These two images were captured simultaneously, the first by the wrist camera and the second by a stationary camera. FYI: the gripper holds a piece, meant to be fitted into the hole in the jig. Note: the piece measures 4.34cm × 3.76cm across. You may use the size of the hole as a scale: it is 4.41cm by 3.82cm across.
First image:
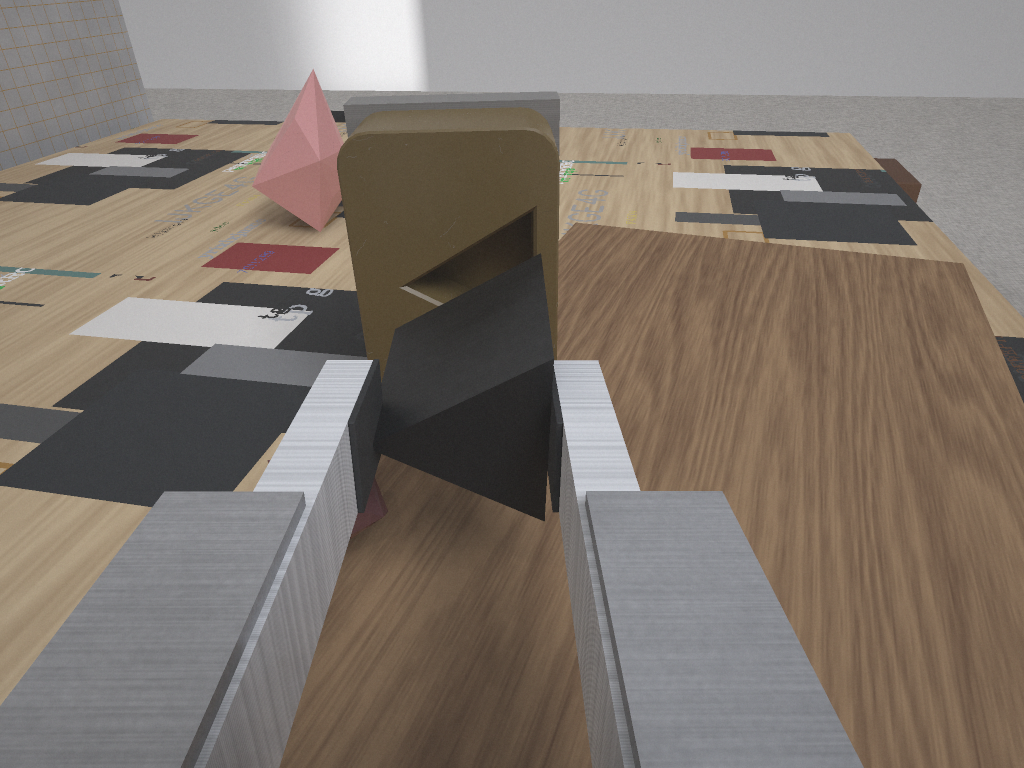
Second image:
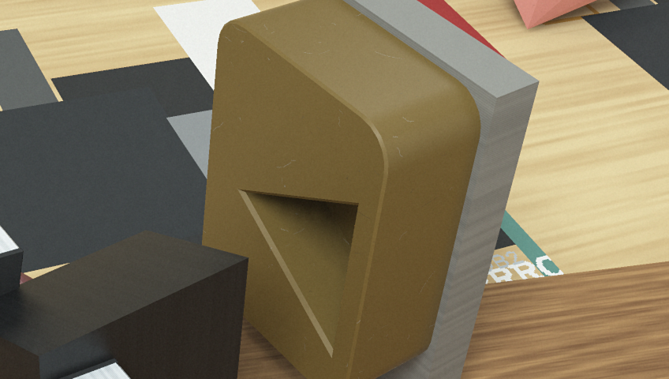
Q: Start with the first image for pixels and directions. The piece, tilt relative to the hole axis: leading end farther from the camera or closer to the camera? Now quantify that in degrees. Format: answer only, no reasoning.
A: closer, 2°
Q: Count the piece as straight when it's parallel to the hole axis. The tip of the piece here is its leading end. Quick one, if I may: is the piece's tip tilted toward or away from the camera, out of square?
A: Toward
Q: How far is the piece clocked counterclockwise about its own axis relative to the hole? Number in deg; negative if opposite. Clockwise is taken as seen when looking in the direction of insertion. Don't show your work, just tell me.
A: -2
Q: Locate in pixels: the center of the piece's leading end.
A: (490, 329)
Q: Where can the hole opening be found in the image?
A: (491, 285)
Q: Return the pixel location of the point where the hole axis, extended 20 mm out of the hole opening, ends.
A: (490, 315)
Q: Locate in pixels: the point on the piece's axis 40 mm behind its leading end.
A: (488, 423)
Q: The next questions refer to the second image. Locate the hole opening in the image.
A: (307, 251)
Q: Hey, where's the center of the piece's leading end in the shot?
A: (208, 294)
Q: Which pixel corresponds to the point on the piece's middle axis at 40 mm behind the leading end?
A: (47, 372)
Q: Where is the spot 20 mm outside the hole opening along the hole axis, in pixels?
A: (238, 281)
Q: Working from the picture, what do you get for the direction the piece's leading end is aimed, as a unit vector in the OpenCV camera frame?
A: [0.77, -0.35, 0.54]
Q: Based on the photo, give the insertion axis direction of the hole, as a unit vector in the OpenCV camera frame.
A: [0.76, -0.31, 0.57]
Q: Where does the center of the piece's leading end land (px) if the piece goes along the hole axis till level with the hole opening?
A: (307, 251)
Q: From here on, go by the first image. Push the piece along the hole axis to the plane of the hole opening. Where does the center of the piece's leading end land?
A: (491, 285)
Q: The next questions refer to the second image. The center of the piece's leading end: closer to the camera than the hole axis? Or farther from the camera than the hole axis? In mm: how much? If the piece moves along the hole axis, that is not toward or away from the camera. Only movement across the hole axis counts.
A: 0 mm
